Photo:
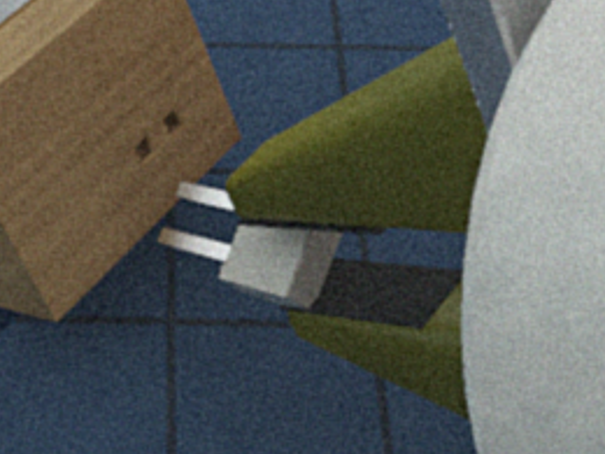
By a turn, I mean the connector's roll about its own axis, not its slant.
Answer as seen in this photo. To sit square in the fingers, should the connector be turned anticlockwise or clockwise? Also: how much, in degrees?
32° clockwise
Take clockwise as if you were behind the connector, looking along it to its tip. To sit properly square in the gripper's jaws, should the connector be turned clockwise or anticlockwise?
Clockwise
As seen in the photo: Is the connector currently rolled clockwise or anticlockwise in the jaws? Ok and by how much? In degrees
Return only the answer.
32° anticlockwise
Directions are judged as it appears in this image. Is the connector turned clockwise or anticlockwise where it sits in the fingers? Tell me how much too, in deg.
32° anticlockwise
